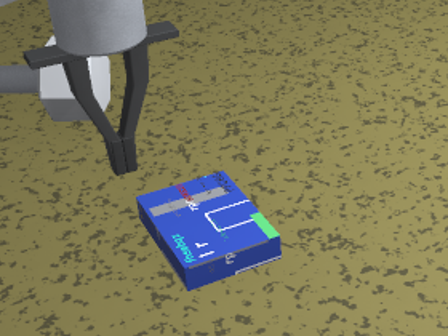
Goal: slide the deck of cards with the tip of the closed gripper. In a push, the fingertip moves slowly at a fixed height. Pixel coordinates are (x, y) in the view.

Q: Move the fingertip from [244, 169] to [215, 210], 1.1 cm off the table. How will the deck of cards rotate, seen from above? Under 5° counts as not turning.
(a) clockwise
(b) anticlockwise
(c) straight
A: b
